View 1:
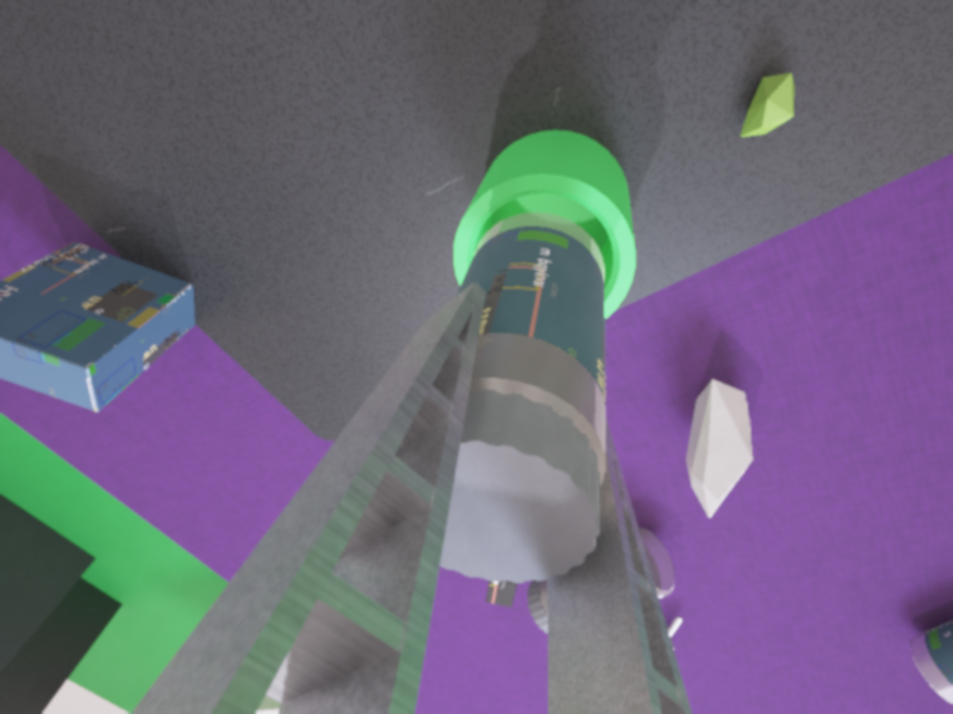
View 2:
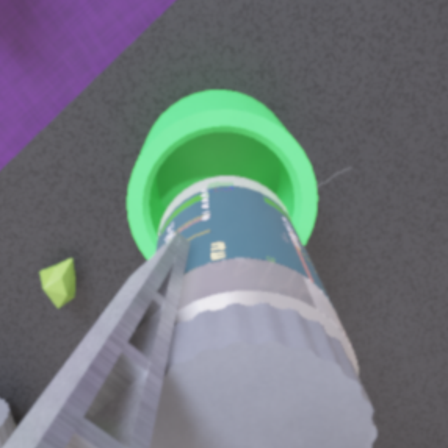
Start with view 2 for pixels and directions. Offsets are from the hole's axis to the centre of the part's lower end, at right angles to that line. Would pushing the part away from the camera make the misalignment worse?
Yes
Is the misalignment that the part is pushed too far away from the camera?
Yes
